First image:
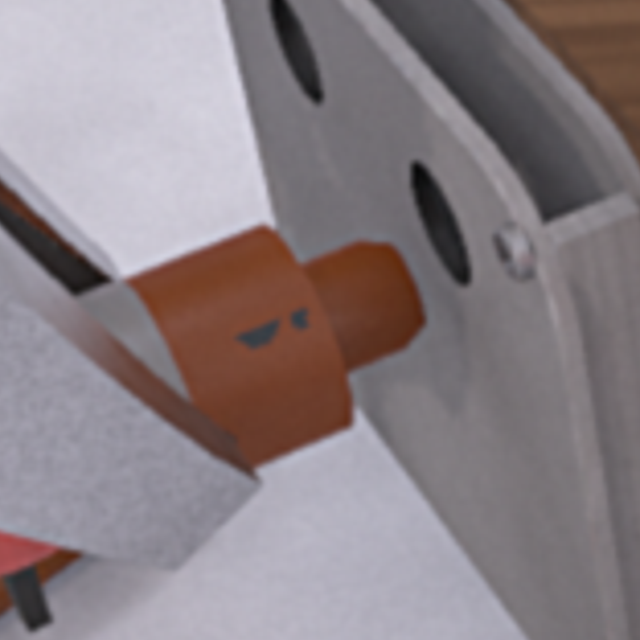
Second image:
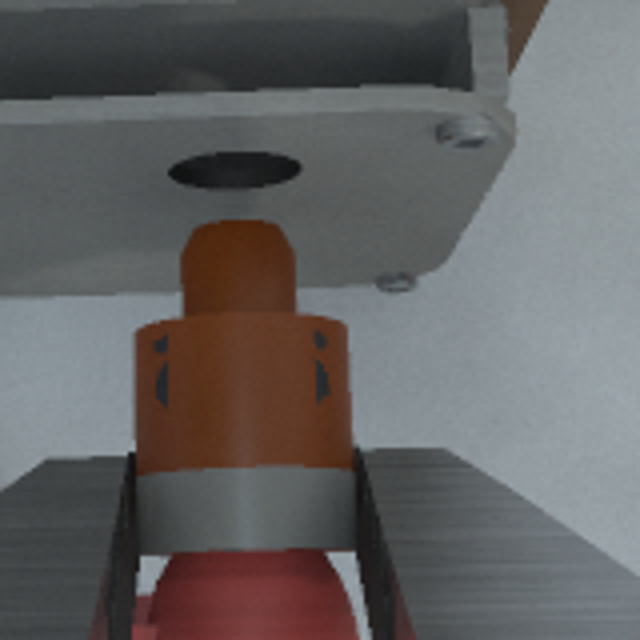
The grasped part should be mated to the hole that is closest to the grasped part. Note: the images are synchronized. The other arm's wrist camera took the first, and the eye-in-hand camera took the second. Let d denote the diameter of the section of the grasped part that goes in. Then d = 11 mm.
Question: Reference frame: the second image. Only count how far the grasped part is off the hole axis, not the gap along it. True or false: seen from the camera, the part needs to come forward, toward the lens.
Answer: True
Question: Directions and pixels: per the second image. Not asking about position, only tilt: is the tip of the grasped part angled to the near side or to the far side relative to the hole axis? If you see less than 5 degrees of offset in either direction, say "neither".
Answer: neither
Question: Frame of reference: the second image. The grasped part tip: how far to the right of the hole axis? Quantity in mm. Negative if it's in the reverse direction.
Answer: -0.1
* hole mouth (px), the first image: (440, 224)
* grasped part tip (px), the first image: (405, 285)
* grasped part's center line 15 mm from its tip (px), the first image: (253, 348)
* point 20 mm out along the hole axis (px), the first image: (235, 307)
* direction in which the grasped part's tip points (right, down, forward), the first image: [0.84, -0.38, 0.40]
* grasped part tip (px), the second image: (236, 230)
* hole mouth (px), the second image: (235, 171)
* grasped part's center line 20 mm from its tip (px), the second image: (243, 438)
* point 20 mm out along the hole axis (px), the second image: (242, 384)
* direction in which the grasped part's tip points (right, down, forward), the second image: [-0.02, -0.98, 0.21]
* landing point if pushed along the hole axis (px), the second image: (235, 187)
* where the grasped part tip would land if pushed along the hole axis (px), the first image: (448, 267)
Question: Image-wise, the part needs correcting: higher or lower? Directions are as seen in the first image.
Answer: Higher
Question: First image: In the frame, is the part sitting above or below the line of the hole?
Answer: Below
